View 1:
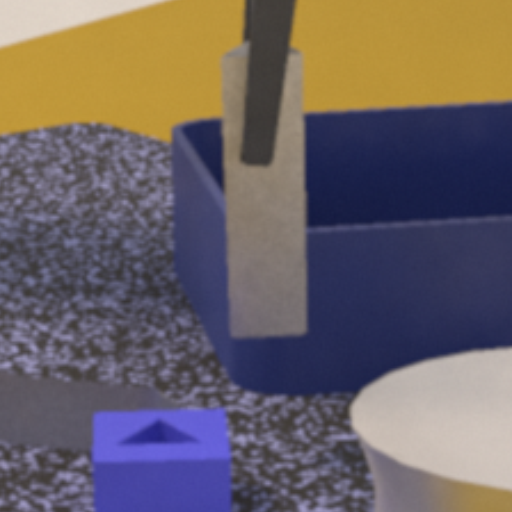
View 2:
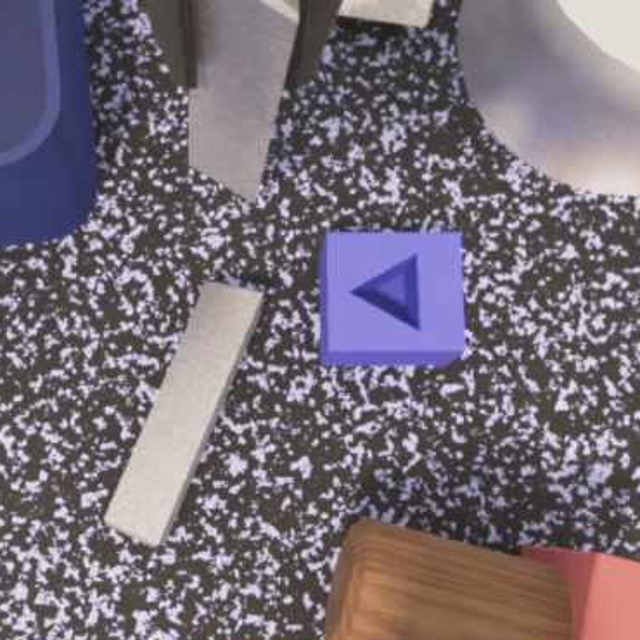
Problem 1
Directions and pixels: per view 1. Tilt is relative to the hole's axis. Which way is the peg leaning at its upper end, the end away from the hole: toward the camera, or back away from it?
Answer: Toward the camera
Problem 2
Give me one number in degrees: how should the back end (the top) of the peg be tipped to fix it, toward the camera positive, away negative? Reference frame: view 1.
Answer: -4°
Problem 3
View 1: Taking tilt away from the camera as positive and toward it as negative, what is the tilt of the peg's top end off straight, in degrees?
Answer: -4°
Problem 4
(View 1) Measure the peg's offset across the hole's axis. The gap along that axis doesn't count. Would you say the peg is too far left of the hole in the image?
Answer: No
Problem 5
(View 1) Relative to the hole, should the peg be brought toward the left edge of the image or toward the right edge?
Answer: It should be brought toward the left edge.
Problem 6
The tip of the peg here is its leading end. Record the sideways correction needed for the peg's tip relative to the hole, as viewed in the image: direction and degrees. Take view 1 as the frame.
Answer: Left, 2°
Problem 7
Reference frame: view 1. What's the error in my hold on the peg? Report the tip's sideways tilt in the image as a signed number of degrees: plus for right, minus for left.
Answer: 2°
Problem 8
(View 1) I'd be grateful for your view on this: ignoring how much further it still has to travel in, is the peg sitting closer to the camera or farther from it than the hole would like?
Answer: farther
